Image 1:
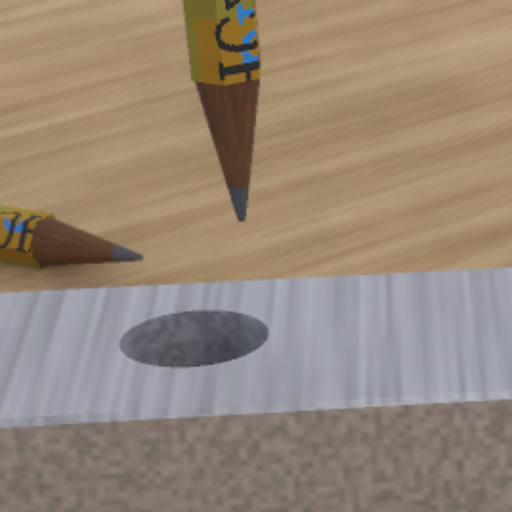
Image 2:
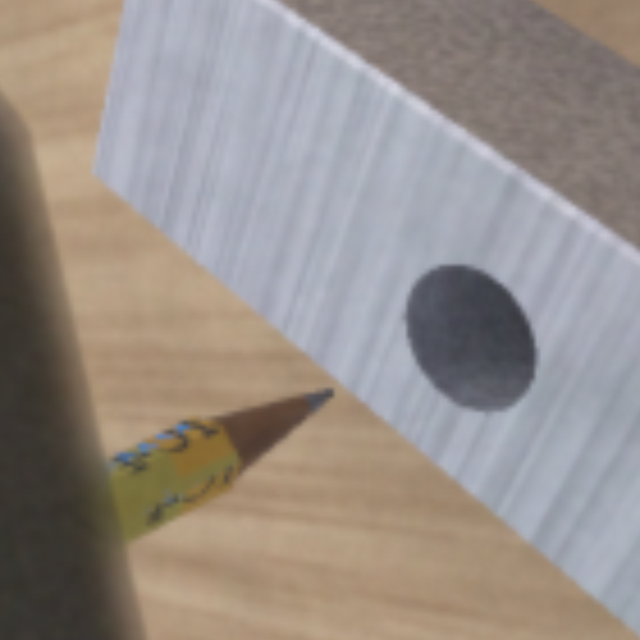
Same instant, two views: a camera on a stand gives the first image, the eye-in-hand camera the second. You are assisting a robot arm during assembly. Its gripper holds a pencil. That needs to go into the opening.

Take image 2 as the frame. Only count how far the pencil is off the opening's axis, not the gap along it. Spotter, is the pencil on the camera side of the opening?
No

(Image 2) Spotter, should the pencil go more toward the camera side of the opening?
Yes

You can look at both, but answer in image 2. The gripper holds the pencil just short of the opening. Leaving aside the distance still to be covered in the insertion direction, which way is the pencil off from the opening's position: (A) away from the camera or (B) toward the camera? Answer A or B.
A
